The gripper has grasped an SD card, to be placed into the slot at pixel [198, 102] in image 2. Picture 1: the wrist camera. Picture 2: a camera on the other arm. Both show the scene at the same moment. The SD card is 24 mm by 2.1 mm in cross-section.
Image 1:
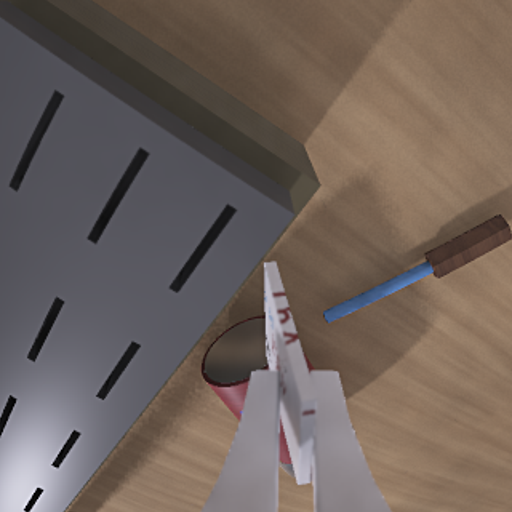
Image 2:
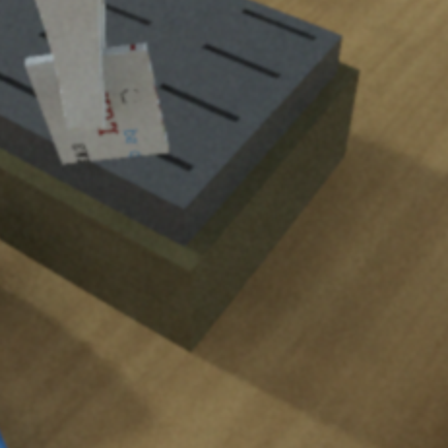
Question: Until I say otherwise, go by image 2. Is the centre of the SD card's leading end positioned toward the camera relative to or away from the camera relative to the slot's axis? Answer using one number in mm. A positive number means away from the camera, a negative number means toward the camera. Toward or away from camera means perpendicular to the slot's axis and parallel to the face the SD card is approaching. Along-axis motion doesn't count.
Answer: -30.4

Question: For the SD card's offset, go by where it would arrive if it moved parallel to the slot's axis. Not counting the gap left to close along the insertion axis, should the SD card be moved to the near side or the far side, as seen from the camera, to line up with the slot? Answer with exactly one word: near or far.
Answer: far

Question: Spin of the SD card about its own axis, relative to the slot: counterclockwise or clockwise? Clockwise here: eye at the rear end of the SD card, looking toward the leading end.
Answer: counterclockwise

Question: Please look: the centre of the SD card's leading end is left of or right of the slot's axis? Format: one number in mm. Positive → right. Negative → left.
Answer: -20.3

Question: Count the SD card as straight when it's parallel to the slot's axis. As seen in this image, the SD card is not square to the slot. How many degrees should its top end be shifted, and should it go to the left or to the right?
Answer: 7 degrees, to the right

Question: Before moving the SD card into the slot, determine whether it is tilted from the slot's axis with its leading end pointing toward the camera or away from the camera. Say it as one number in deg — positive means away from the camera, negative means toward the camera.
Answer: 6

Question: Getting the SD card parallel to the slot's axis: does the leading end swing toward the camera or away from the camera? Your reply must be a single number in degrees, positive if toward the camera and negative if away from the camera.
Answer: 6

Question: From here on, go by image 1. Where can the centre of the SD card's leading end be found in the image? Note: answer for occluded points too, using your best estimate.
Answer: (270, 311)

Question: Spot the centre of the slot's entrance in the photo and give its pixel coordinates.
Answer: (116, 198)

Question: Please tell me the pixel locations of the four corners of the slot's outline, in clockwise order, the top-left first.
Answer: (140, 146), (150, 153), (96, 244), (86, 238)

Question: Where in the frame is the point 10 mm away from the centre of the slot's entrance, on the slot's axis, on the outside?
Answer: (102, 217)

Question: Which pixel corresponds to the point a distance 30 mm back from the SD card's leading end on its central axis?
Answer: (303, 438)

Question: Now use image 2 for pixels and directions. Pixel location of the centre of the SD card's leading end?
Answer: (115, 155)

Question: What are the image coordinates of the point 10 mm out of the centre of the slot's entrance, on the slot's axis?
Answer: (198, 72)

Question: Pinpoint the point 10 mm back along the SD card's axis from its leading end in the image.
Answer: (106, 126)

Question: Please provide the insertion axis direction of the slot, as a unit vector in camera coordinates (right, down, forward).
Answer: [-0.01, 0.66, 0.75]

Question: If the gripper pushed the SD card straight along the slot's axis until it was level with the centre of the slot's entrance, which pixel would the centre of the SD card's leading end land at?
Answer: (118, 191)

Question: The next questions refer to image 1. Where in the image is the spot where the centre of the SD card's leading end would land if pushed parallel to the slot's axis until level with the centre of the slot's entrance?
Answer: (267, 279)

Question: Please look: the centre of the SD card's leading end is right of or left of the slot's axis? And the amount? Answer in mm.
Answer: right, 35.2 mm

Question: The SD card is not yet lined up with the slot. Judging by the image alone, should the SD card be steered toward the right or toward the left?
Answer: Toward the left
